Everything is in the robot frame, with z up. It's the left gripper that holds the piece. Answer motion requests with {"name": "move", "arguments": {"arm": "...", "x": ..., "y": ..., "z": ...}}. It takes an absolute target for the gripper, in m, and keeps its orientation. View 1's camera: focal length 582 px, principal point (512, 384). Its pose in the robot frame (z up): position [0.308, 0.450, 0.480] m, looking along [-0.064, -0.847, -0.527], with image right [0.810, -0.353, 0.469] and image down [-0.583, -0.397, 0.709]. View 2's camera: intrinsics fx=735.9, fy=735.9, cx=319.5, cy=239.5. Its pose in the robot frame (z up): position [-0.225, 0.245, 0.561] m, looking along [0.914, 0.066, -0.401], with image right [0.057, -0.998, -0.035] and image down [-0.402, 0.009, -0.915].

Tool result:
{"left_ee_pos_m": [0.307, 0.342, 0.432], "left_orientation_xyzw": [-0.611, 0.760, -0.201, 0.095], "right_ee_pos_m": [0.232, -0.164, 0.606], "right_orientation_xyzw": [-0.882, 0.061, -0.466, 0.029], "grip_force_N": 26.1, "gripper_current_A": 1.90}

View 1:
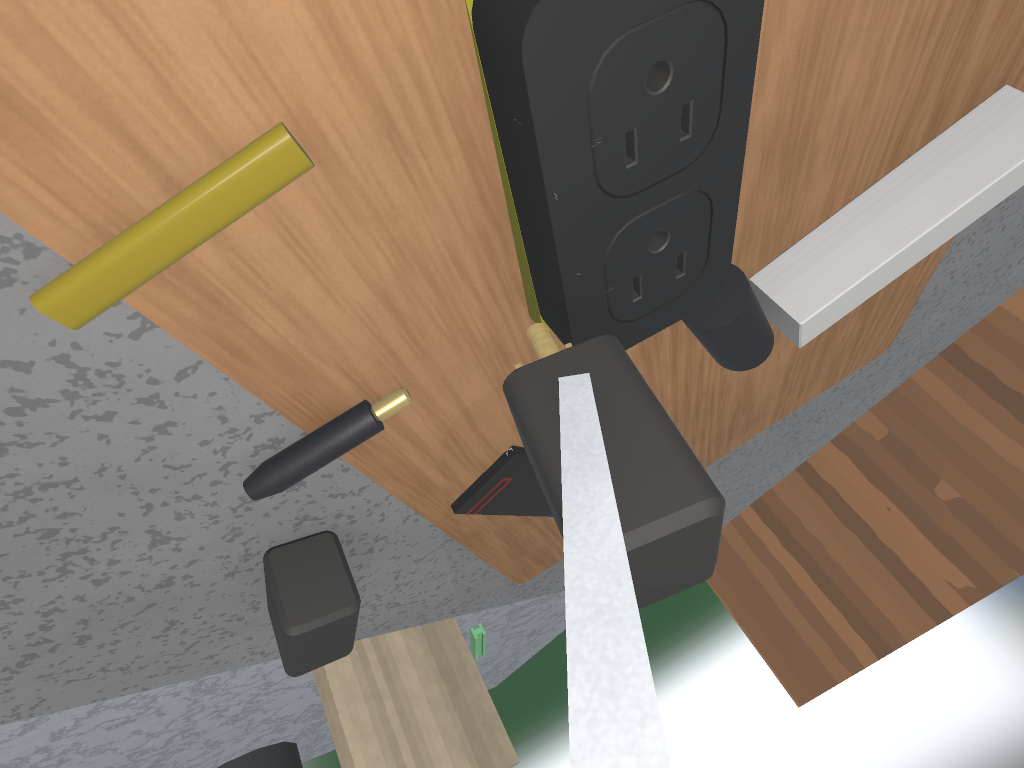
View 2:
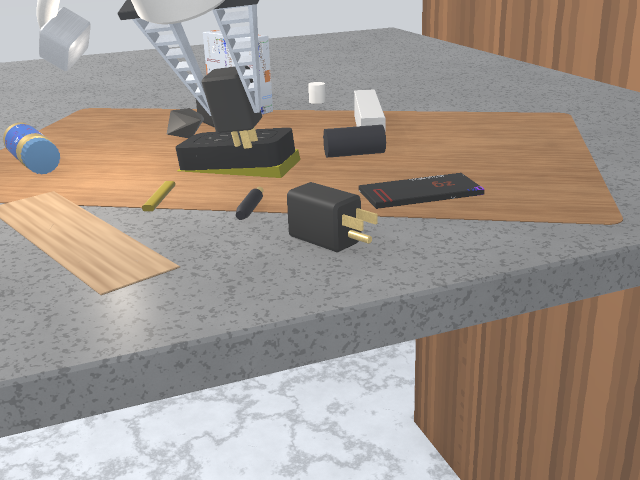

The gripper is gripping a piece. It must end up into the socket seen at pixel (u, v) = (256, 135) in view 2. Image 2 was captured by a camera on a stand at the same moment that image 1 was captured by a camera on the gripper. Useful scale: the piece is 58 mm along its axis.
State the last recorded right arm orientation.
[-0.882, 0.061, -0.466, 0.029]
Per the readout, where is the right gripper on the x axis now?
0.232 m
